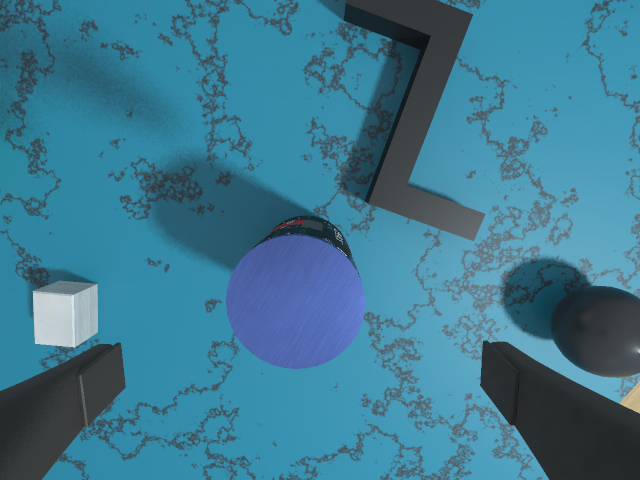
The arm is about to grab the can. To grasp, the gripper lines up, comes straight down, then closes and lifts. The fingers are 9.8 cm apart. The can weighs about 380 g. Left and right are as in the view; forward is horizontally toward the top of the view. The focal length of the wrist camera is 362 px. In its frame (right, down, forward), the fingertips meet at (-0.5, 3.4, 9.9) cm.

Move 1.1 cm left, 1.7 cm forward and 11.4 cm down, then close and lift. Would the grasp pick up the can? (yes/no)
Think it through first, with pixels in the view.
Open fingertips: (209, 239) and (378, 237)
Their height above the table: 8.8 cm
Way in: clear.
The fingers overlap it by 2.2 cm from their tips.
They meet a corner or a slope.
That's too steep for friction to hold.
Answer: no
